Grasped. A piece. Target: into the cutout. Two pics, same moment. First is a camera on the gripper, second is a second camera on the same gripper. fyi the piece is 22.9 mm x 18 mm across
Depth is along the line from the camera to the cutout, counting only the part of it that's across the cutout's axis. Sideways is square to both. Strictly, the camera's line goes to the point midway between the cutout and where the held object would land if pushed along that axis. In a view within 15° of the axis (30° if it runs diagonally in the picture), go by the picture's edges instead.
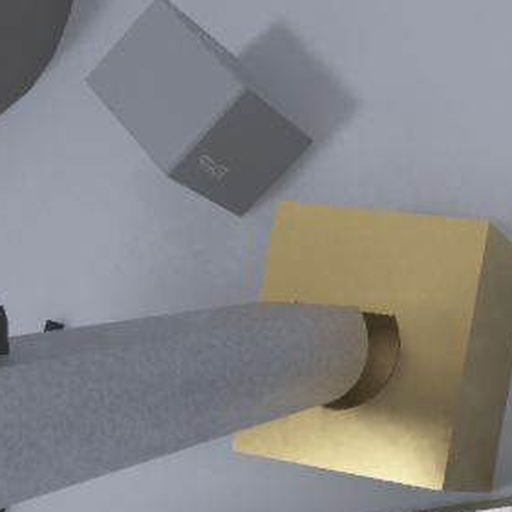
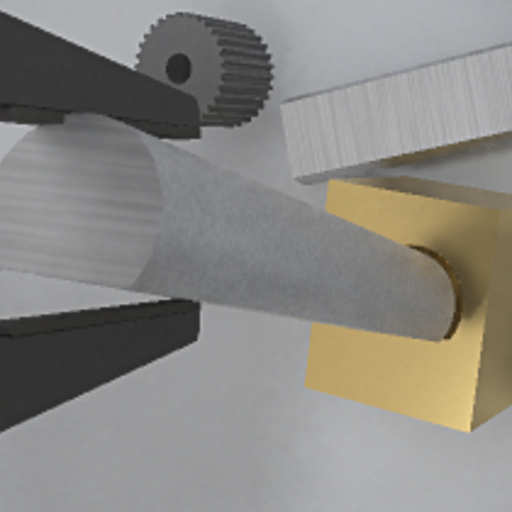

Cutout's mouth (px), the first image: (337, 344)
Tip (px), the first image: (309, 340)
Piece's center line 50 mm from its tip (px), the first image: (135, 377)
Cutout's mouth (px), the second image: (412, 299)
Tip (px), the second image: (402, 304)
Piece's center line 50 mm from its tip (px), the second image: (294, 276)
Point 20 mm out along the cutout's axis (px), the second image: (366, 313)
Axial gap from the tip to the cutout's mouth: 8.5 mm
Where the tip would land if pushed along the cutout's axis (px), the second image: (420, 298)
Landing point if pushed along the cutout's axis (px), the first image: (327, 346)
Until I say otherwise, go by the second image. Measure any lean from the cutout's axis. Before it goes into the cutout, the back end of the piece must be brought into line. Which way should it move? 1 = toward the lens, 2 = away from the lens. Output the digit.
2
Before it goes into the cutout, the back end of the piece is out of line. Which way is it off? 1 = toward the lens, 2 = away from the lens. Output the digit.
1
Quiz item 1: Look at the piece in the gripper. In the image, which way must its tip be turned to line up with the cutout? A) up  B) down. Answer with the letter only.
A
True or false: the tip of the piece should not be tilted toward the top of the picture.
False
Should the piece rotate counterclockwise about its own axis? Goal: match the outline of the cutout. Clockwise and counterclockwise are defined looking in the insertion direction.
No
